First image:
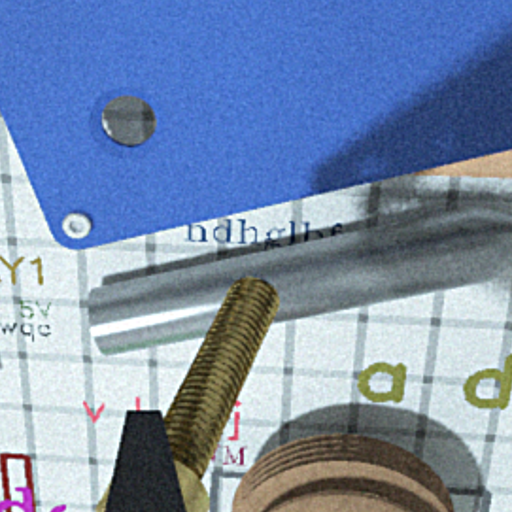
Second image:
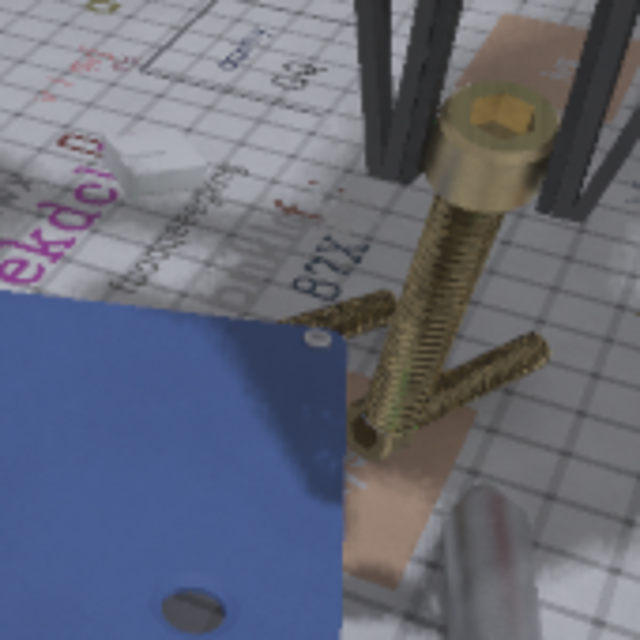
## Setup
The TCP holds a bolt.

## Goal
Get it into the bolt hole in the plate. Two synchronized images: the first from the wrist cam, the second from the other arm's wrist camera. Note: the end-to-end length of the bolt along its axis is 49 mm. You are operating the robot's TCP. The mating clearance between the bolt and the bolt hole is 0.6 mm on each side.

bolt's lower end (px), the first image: [255, 296]
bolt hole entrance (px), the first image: [127, 124]
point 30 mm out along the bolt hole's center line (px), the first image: [98, 211]
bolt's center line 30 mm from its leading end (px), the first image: [191, 429]
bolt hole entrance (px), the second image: [194, 605]
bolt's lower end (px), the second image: [391, 413]
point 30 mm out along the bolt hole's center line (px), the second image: [223, 439]
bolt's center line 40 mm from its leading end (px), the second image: [478, 181]
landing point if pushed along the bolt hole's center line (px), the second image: [353, 548]
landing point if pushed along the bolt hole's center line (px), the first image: [261, 216]
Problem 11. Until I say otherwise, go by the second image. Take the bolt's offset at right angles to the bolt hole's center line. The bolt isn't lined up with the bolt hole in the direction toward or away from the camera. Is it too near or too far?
Too far
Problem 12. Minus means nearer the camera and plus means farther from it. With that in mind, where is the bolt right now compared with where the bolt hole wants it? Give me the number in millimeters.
+18.6 mm
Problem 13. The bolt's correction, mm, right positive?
-20.1 mm
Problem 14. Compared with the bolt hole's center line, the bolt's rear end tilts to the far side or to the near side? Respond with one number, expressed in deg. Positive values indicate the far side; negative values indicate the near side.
-13.9
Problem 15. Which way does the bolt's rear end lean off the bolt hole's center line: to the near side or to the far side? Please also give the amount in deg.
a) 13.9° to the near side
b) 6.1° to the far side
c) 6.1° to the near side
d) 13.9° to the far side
a
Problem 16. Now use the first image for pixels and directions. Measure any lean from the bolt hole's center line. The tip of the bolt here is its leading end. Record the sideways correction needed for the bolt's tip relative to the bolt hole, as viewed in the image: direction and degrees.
Left, 12.2°
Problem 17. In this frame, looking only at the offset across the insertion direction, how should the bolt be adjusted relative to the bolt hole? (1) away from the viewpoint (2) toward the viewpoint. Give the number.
2
